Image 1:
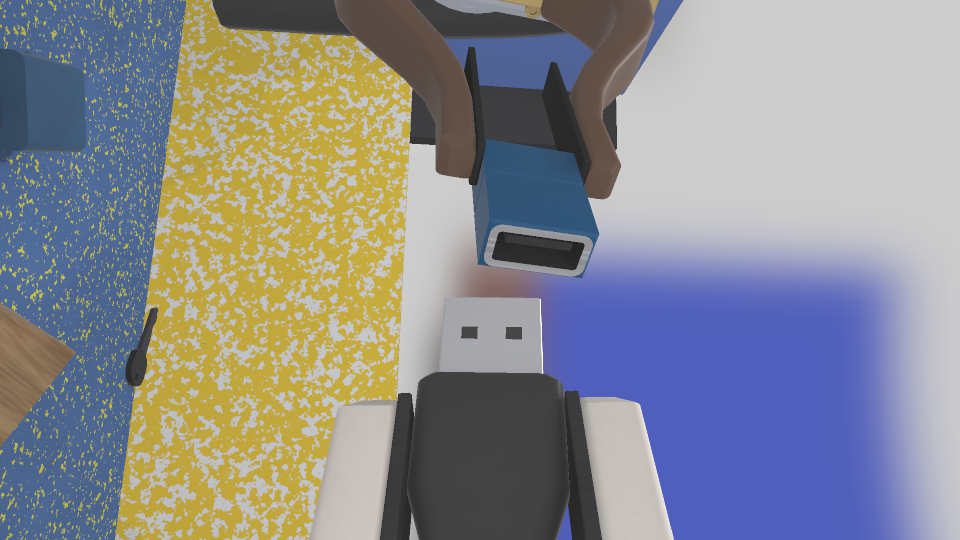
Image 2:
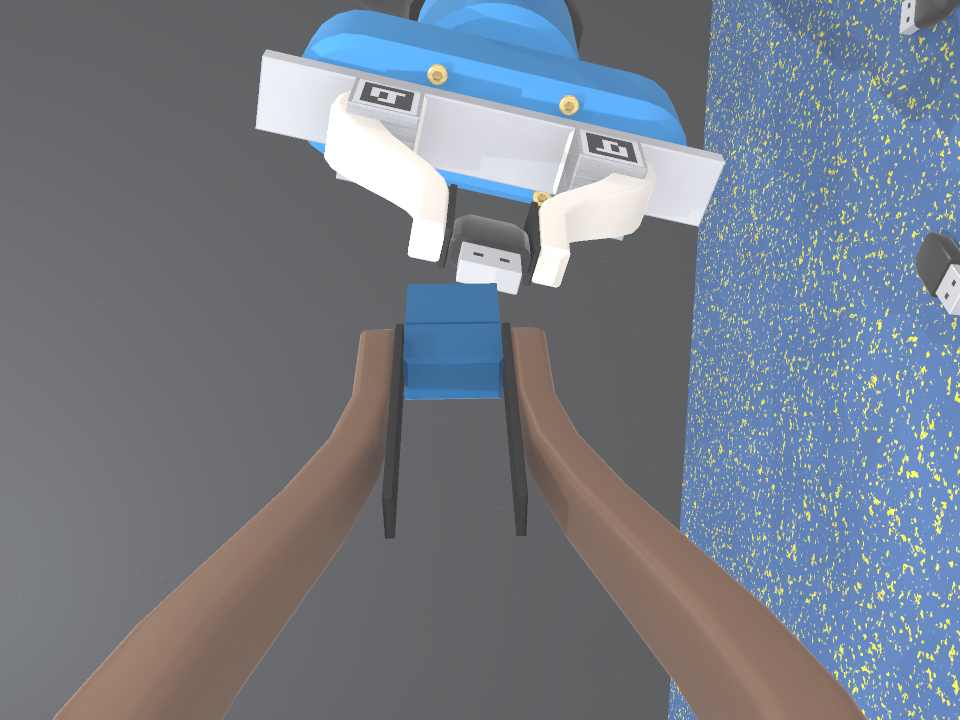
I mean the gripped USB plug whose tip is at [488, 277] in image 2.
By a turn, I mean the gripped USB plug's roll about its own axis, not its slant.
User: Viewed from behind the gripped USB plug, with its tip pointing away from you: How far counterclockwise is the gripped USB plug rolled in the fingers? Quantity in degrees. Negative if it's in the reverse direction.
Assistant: 0
